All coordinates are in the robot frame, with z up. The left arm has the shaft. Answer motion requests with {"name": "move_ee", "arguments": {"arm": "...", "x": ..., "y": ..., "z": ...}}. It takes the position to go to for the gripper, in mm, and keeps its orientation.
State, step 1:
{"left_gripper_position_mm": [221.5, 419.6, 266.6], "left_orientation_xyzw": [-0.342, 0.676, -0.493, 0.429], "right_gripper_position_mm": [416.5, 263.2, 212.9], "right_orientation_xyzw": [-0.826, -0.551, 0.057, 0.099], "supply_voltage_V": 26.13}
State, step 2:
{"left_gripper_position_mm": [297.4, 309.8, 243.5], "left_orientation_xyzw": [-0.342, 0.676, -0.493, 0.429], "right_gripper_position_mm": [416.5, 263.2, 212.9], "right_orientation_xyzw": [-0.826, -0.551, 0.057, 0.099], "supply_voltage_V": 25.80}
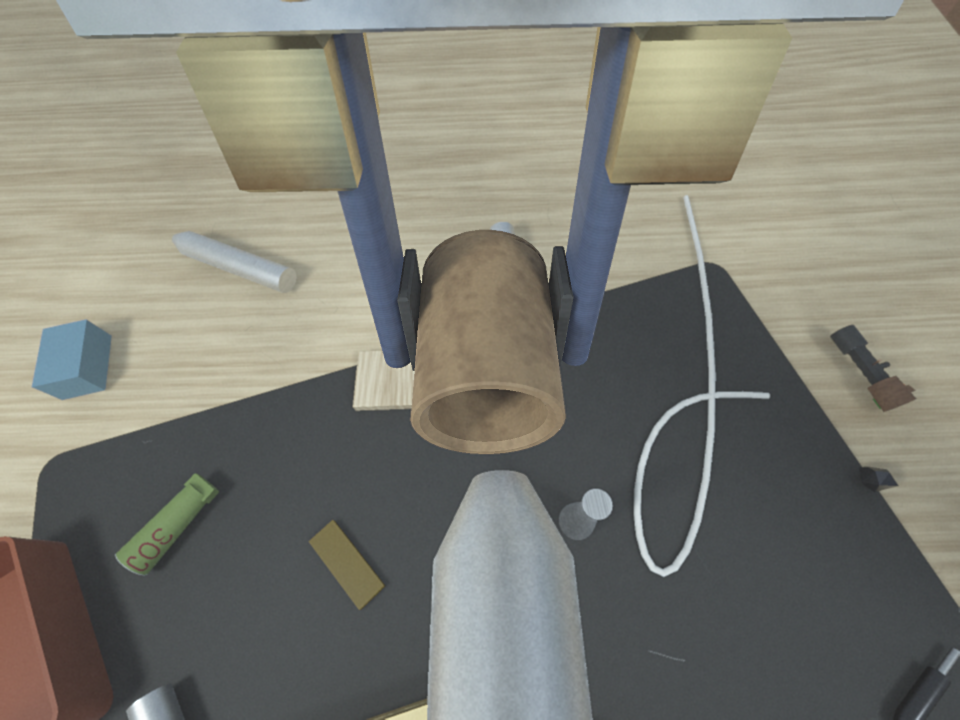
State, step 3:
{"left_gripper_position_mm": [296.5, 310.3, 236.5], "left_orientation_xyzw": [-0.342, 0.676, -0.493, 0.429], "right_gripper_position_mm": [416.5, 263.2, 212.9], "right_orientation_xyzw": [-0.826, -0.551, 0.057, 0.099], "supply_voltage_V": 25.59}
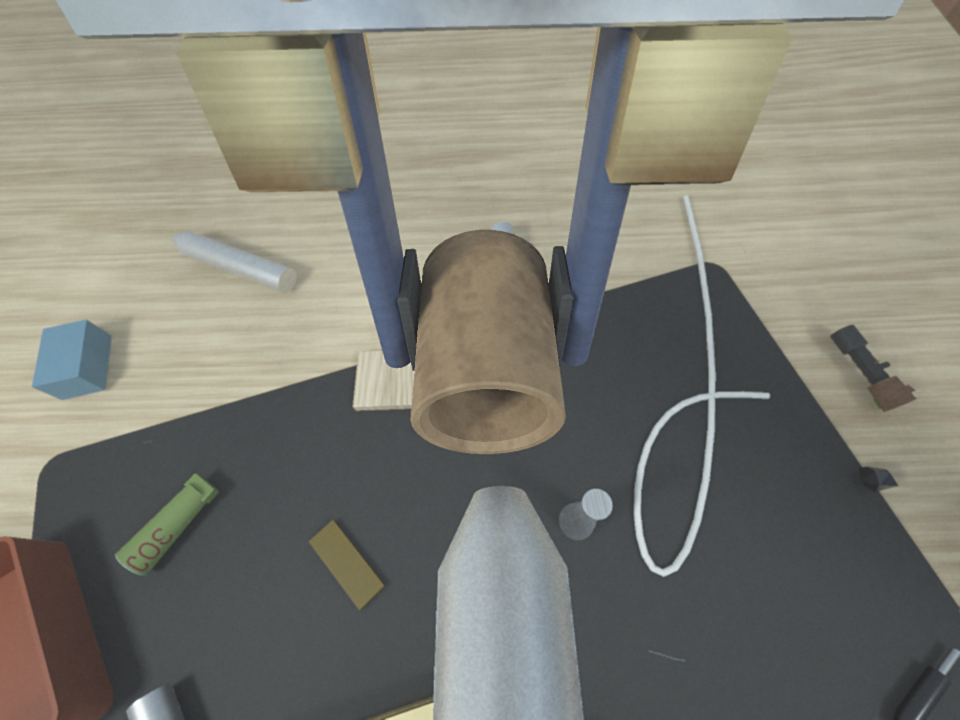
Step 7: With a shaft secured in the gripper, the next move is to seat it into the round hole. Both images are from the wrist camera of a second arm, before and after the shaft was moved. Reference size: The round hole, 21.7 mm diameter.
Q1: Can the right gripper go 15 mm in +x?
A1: {"name": "move_ee", "arguments": {"arm": "right", "x": 431.5, "y": 263.2, "z": 212.9}}
